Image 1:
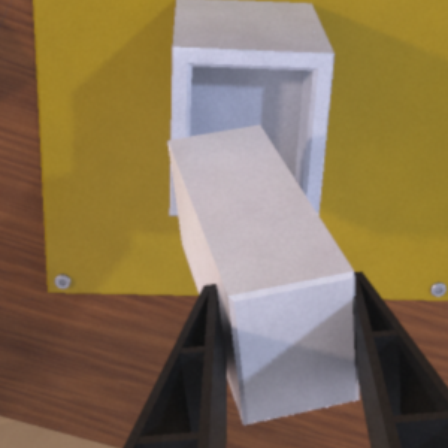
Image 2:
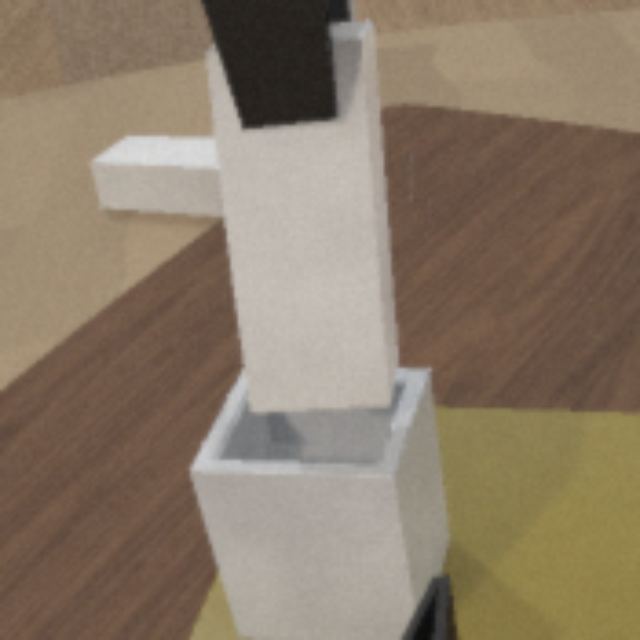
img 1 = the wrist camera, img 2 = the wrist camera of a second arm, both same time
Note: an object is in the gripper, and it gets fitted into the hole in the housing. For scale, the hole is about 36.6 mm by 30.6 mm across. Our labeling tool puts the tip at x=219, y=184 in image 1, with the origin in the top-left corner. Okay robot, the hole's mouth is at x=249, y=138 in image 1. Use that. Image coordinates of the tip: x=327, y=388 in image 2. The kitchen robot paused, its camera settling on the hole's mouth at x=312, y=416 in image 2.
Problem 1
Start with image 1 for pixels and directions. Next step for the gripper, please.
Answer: Swing the object's back end 10° to the left, pivoting on its tip. Turn it 8° clockwise, as seen from its back end. Move the object 8.5 mm to the right and 6.5 mm nearer to the camera. Then slide it straight in.
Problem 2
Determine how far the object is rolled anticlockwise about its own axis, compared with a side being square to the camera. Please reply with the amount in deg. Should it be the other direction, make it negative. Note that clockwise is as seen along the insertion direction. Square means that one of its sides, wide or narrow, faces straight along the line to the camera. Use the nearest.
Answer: -17
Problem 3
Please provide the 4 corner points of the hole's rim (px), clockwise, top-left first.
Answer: x=191, y=67, x=313, y=72, x=302, y=203, x=188, y=200
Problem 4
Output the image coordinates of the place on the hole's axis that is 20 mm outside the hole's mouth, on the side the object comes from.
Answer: x=253, y=168
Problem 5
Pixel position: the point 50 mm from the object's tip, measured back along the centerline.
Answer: x=266, y=284
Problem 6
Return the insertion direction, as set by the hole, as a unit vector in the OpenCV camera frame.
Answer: [-0.05, -0.46, 0.89]
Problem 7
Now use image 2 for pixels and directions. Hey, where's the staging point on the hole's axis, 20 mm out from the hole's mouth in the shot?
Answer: x=298, y=341
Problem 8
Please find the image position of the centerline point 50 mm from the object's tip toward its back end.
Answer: x=303, y=157
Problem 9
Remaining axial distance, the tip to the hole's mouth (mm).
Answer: 13.2 mm
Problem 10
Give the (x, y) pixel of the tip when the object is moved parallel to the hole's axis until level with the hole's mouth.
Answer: x=336, y=438
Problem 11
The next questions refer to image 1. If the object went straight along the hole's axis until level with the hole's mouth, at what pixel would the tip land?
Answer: x=218, y=164
